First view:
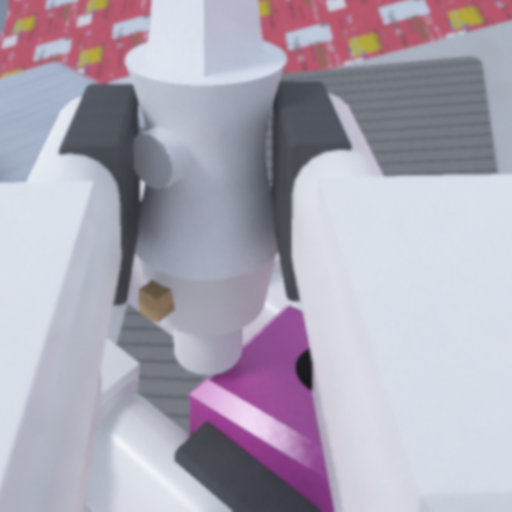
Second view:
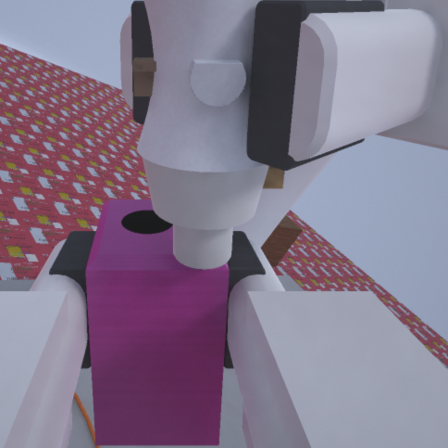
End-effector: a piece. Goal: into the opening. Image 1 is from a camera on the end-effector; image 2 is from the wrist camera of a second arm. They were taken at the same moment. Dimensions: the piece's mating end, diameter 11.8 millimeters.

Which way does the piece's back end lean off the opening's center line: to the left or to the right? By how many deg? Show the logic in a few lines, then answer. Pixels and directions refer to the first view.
Leading end at (208, 351)
50 mm back along its center line: (206, 77)
If it were straight, that would be at (206, 77)
The difference has a component of 0.0 px to the left
At about 6.2 px/mm, that's 0.0 / 6.2 = 0.0 mm
Its back end leans asin(0.0 / 50) = 0° that way
Answer: 0°
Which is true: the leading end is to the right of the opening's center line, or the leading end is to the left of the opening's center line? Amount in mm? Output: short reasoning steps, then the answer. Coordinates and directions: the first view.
Leading end at (208, 351), opening at (331, 369)
Gap along the axis ≈ 2.0 mm
Pushed straight in, it lands at (208, 360)
Its miss has a component of 123.7 px to the left
Scale that way ≈ 5.79 px/mm
Offset = 123.7 / 5.79 = 21.4 mm
Answer: Left, 21.4 mm
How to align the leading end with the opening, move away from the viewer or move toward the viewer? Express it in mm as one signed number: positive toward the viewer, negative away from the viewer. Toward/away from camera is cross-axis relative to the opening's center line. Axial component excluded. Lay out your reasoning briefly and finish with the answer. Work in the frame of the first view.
The first view: leading end at (208, 351), opening at (331, 369)
The second view: leading end at (201, 253), opening at (147, 221)
Let g be the gap along the axis, d the offset away from the first view's camera, and s the offset to the right in the first view
s ≈ -21.4 mm
In the first view it looks 0.7 mm out along the axis: 0.77 g + 0.63 d + 0.06 s = 0.7
In the second view it looks -6.6 mm out along the axis: 0.89 g - 0.25 d + 0.38 s = -6.6
Solving: g = 1.9 mm, d = 0.8 mm
Answer: 0.8
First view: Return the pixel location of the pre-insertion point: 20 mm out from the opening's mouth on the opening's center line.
(335, 264)
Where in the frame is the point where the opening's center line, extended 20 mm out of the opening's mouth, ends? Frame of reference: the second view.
(147, 141)
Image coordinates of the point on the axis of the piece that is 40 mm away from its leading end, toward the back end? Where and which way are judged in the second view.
(209, 51)
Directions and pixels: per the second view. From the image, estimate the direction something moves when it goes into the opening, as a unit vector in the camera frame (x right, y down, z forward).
[0.00, 0.95, 0.32]
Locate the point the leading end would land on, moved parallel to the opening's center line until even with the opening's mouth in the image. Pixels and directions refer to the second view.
(201, 262)
